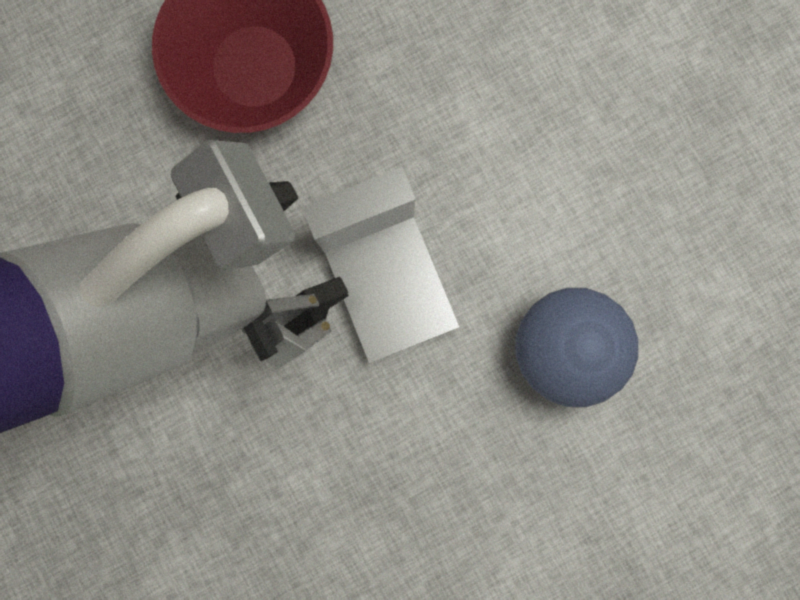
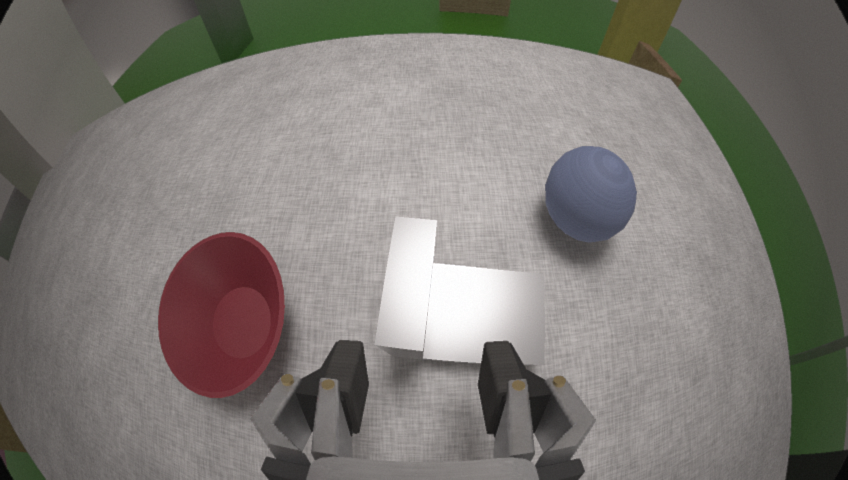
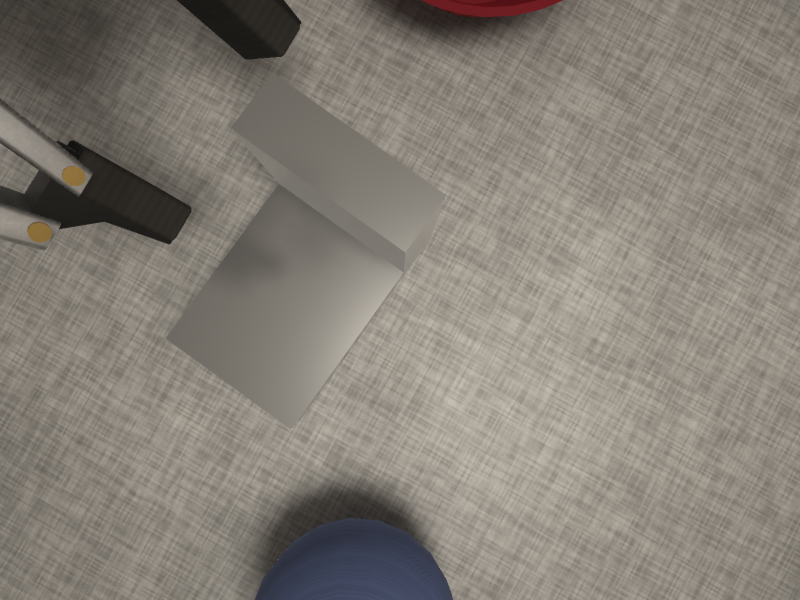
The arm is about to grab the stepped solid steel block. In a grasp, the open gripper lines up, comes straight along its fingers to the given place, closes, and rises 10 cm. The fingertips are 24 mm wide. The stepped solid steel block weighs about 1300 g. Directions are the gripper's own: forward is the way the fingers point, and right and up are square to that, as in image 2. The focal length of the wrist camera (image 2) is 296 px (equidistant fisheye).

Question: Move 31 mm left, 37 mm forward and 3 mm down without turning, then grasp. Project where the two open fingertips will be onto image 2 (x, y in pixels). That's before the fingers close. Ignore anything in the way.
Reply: (323, 319) and (410, 322)

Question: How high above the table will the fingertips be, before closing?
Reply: 36 mm

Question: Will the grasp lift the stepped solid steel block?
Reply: No.

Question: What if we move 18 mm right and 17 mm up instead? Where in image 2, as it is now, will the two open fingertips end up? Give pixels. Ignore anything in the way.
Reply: (408, 335) and (528, 332)

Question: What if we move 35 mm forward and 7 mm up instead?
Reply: (376, 307) and (471, 308)

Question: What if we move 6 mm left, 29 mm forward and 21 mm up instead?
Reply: (359, 288) and (461, 289)

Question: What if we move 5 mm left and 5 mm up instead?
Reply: (354, 356) and (470, 357)

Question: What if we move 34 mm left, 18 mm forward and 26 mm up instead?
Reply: (295, 287) and (400, 291)

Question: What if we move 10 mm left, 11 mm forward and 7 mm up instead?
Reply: (347, 335) and (455, 337)

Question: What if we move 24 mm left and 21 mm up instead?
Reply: (304, 321) and (424, 327)

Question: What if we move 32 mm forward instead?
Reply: (376, 322) and (470, 323)
